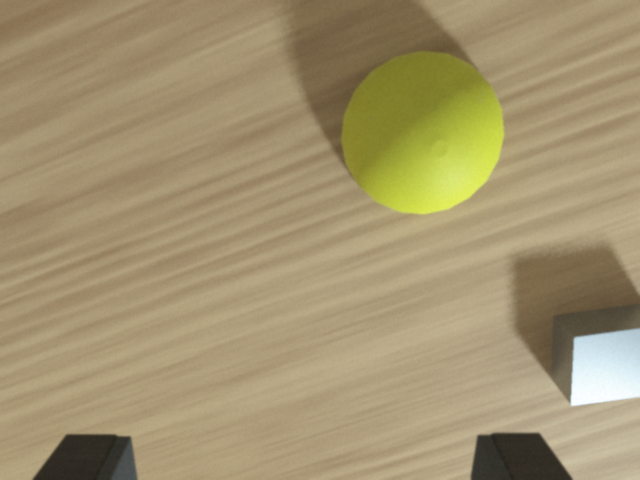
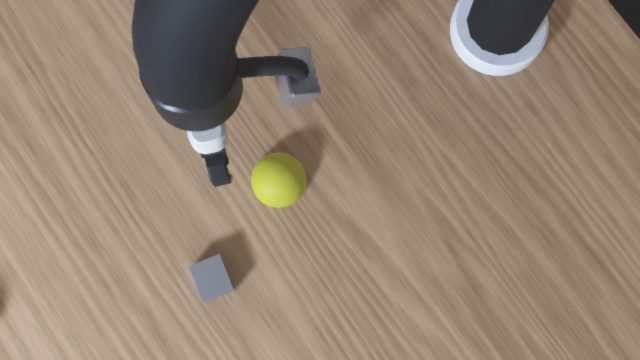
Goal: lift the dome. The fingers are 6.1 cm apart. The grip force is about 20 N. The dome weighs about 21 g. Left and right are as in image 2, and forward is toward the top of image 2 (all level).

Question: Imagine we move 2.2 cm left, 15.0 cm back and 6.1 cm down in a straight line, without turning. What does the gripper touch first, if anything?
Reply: Nothing
